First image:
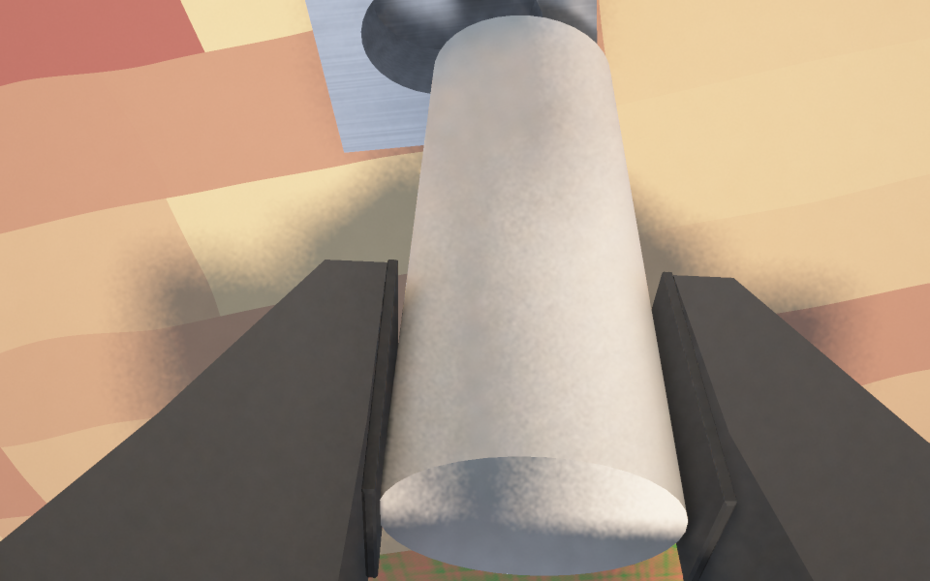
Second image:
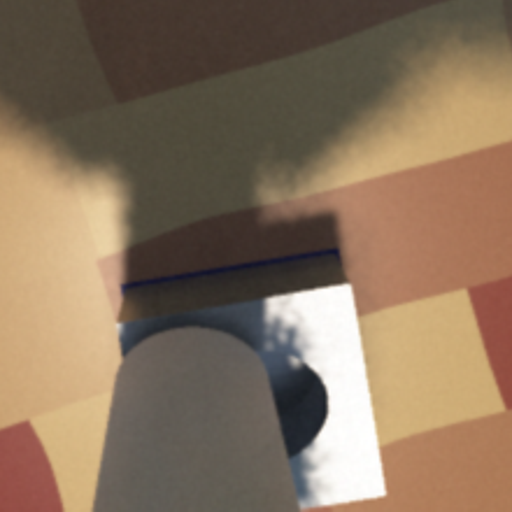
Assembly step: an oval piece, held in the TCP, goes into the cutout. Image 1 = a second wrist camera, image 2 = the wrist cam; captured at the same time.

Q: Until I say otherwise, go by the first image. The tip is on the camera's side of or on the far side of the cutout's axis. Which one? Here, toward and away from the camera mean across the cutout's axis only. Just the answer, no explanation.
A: Far side
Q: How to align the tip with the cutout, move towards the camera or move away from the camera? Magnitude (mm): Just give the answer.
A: Towards, 6.5 mm
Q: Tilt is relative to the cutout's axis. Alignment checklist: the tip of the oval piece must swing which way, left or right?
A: left
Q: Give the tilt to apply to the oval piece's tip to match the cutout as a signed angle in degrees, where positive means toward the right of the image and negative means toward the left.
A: -2°
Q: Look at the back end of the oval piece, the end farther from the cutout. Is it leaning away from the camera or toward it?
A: Away
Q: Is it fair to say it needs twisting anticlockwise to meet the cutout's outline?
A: Yes
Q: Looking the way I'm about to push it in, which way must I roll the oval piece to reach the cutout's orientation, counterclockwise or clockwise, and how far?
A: Counterclockwise, 10°.
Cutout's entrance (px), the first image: (452, 33)
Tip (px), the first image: (521, 77)
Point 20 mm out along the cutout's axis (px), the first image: (448, 97)
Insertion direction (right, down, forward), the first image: [0.01, -0.68, 0.74]
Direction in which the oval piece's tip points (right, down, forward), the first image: [0.04, -0.70, 0.71]
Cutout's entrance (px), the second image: (253, 409)
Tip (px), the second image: (191, 385)
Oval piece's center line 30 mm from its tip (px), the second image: (194, 473)
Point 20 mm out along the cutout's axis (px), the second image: (260, 471)
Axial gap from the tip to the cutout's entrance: 2.6 mm
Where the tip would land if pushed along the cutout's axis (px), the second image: (191, 379)
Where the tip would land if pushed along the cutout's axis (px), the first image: (521, 69)
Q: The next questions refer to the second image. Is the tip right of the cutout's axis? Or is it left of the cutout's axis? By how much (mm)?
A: Left, 11.0 mm
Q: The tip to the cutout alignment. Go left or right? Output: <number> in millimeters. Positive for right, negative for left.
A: 11.0
